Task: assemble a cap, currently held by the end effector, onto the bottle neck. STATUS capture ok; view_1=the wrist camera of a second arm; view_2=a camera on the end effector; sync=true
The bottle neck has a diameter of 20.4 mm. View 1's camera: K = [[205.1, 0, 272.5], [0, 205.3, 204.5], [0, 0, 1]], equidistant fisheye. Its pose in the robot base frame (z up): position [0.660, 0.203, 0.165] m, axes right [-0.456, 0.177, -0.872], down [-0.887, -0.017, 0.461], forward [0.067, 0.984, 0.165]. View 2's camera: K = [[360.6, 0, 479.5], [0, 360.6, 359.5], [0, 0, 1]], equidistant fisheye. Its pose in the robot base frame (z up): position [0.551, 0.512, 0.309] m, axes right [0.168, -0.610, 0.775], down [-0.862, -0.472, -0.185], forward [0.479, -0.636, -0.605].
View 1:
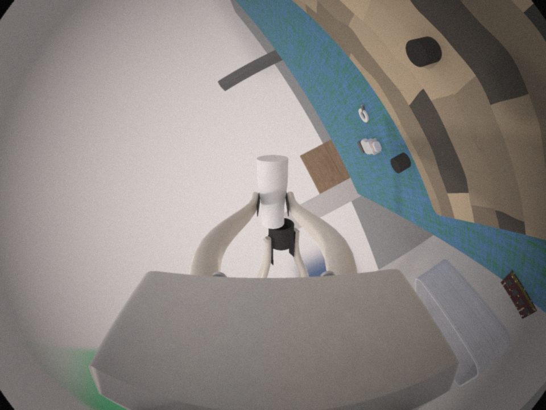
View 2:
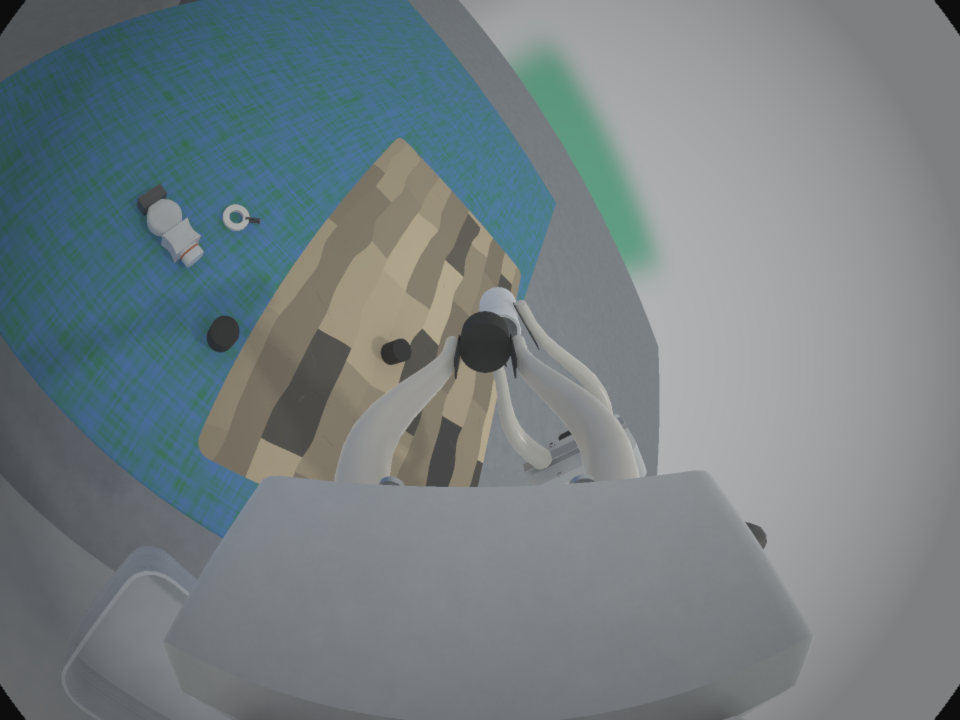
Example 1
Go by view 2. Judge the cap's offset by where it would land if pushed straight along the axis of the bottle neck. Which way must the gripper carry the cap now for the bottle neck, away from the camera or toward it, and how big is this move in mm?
Away from the camera, 1.1 mm.
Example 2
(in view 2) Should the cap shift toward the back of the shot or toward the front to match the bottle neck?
Toward the back
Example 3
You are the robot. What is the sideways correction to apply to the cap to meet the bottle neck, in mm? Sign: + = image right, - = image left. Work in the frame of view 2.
+9.2 mm
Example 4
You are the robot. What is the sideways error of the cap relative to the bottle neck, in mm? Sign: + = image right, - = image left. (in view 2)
-9.2 mm
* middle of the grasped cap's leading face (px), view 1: (281, 223)
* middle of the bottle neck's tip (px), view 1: (273, 223)
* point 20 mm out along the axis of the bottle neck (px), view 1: (273, 240)
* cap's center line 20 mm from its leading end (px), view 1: (281, 240)
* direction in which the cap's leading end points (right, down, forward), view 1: [-0.01, -0.90, -0.43]
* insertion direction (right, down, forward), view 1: [-0.01, -0.90, -0.43]
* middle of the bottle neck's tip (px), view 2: (502, 331)
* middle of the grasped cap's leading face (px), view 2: (485, 333)
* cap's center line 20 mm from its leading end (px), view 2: (485, 346)
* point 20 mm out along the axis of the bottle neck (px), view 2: (504, 344)
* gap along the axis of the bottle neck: 3.6 mm
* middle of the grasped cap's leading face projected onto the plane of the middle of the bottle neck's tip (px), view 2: (485, 331)
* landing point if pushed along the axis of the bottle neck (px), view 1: (281, 220)
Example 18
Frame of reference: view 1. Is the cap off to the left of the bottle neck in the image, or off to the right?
It's off to the right.
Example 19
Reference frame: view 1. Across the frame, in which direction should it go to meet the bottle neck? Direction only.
left
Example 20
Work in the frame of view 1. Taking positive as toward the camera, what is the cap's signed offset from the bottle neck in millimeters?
-5.1 mm
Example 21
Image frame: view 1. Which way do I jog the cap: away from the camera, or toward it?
toward
